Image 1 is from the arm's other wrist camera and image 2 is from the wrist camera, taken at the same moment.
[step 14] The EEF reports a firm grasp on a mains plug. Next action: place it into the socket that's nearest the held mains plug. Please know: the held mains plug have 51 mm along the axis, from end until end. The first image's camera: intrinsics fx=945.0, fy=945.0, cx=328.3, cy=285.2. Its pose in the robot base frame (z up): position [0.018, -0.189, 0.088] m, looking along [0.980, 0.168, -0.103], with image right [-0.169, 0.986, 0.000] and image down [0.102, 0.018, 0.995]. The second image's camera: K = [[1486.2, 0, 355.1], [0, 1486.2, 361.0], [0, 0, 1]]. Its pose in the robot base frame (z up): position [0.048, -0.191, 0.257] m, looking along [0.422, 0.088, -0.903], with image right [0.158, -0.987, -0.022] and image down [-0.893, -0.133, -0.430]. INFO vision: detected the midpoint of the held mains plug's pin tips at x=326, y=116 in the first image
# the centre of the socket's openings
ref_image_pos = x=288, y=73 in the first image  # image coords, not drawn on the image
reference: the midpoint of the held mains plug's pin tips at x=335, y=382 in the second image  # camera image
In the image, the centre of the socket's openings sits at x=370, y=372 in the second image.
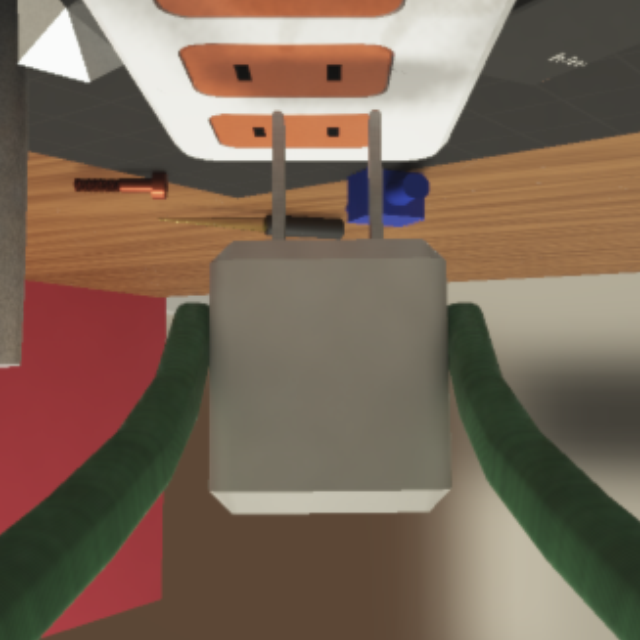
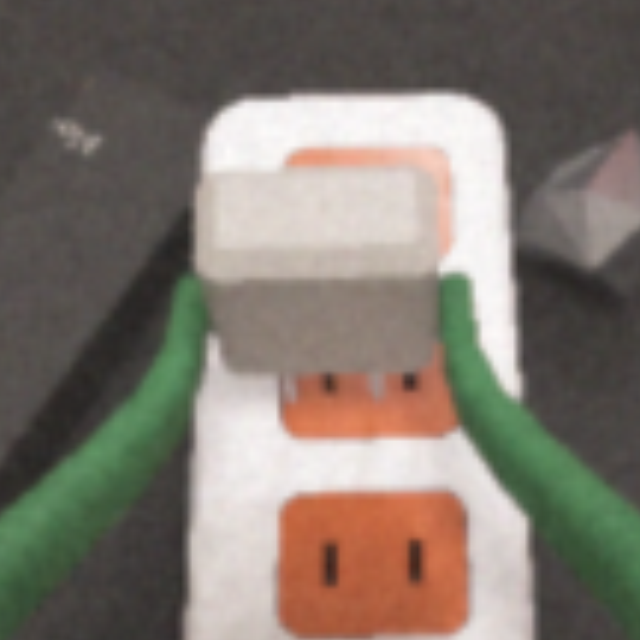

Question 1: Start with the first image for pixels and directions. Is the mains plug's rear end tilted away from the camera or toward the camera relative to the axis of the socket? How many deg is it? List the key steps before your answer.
If it were straight, the mains plug would be seen about 74° from end-on
It's seen about 73° from end-on
Its rear end leans 74 - 73 = 1° toward the camera, so its tip points away from the camera
Answer: 1° toward
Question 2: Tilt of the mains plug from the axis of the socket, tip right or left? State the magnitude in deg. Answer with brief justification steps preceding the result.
Tip at x=326, y=116
50 mm back along its center line: x=330, y=499
If it were straight, that would be at x=326, y=499
The difference has a component of 4.2 px right
At about 7.86 px/mm, that's 4.2 / 7.86 = 0.5 mm
Its rear end leans asin(0.5 / 50) = 1° that way, so its tip points left
Answer: 1° left
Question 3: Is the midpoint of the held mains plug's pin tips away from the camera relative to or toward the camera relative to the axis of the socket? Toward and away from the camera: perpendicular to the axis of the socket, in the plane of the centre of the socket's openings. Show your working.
The first image: tip at x=326, y=116, socket at x=288, y=73
The second image: tip at x=335, y=382, socket at x=370, y=372
Let g be the gap along the axis, d the offset away from the first image's camera, and s the offset to the right in the first image
s ≈ 5.1 mm
In the first image it looks 5.6 mm out along the axis: 0.95 g + 0.32 d - 0.01 s = 5.6
In the second image it looks -1.3 mm out along the axis: 0.42 g + 0.91 d + 0.03 s = -1.3
Solving: g = 7.7 mm, d = -5.1 mm
Answer: Toward
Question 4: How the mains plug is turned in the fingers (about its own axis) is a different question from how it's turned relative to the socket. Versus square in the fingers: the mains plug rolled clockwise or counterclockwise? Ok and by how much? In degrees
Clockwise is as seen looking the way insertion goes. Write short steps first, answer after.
Across its tip, its midline runs from x=273, y=117 to x=379, y=115
Square in the fingers, that would run from x=273, y=117 to x=379, y=115
So it's rolled about 0°
Answer: 0°
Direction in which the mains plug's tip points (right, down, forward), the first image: [-0.01, -0.99, 0.11]
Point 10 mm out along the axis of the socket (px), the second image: x=369, y=344
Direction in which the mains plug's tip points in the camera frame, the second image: [0.03, 0.42, 0.91]
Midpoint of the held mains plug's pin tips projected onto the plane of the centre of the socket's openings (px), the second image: x=336, y=402
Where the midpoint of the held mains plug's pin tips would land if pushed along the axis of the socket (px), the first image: x=326, y=60
